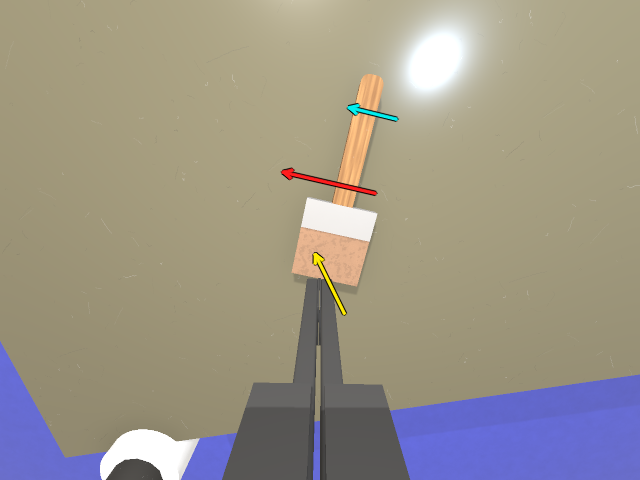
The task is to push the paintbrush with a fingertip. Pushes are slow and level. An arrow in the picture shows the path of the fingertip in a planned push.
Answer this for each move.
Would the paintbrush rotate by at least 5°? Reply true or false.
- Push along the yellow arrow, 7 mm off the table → true
